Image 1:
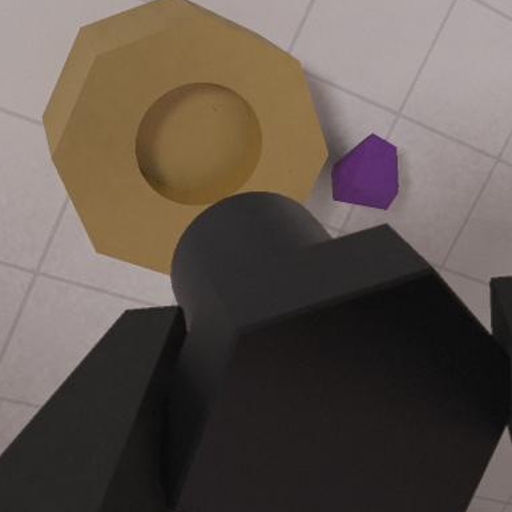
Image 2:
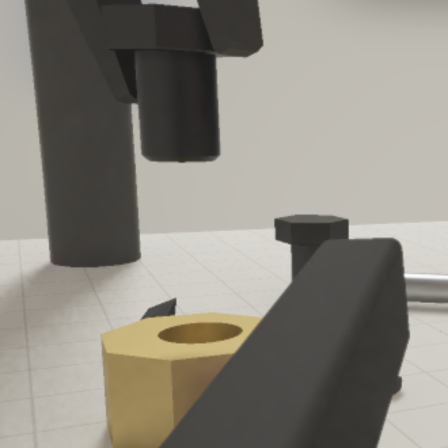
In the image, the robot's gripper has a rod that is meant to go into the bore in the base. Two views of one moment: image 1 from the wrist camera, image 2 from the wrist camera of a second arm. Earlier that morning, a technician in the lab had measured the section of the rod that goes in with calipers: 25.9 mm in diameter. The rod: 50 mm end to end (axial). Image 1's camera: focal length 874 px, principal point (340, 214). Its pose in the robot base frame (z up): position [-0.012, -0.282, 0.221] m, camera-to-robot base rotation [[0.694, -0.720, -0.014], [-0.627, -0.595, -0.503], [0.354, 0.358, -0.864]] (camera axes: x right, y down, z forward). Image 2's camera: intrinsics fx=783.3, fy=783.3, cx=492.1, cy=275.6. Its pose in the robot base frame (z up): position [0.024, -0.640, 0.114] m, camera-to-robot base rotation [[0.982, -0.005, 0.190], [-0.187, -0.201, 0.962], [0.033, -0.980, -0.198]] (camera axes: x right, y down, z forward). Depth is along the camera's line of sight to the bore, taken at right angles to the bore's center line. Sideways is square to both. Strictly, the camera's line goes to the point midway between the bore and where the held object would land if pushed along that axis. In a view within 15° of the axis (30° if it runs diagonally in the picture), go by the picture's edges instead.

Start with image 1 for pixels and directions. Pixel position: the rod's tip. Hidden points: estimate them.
(247, 261)
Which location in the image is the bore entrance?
(200, 145)
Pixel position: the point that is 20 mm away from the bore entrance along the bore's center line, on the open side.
(221, 173)
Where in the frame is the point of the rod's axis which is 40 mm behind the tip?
(332, 396)
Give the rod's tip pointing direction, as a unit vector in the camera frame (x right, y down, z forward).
[-0.35, -0.37, 0.86]
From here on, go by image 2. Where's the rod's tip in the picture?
(182, 160)
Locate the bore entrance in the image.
(200, 332)
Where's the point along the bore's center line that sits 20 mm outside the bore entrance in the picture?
(198, 278)
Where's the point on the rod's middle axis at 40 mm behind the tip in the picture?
(175, 41)
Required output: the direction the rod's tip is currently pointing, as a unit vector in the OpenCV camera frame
[-0.02, 0.98, 0.21]
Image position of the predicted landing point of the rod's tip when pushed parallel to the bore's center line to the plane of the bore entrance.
(189, 330)
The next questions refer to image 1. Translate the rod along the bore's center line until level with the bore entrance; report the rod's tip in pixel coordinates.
(175, 150)
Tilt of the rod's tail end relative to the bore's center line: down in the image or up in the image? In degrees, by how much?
Down, 1°
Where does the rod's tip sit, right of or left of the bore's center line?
Left
